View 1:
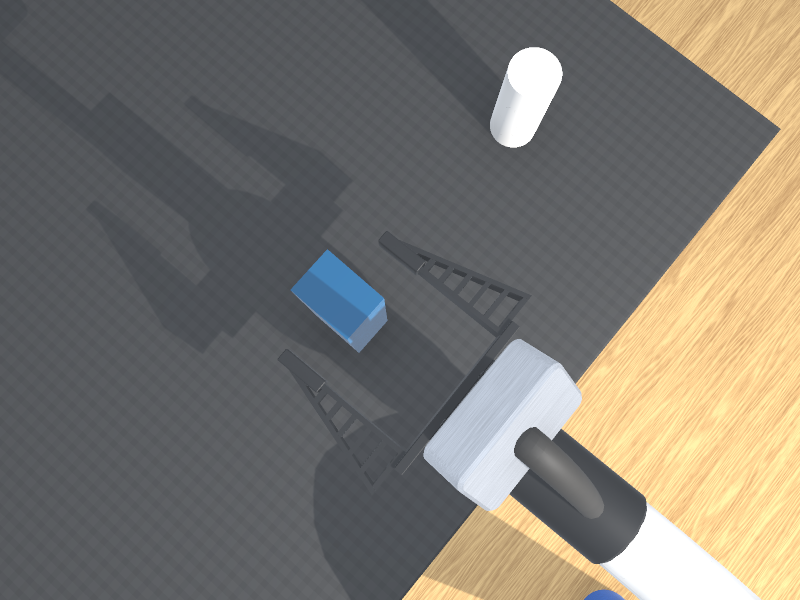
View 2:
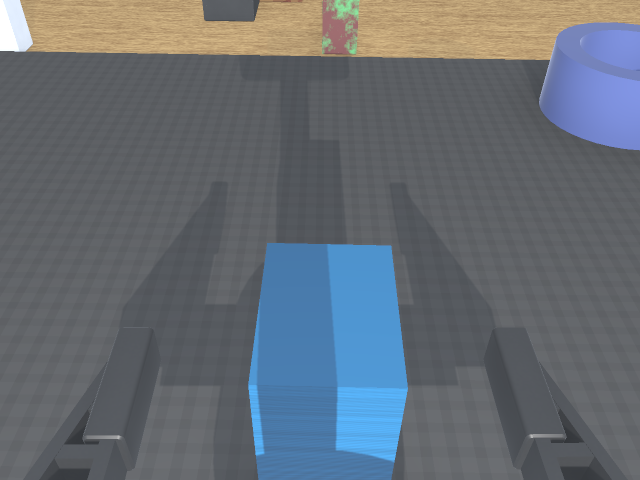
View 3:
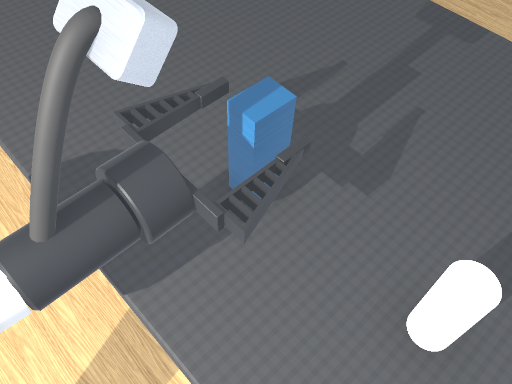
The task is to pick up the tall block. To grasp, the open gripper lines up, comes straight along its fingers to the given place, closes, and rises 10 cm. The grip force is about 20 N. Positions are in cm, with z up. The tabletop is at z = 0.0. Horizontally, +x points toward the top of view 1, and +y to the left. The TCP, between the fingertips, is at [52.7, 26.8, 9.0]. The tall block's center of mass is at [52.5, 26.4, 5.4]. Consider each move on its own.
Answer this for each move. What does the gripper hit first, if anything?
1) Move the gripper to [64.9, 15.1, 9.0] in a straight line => The tall block
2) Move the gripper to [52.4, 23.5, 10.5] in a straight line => Nothing
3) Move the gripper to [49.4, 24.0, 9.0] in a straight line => Nothing
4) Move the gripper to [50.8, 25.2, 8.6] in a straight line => Nothing
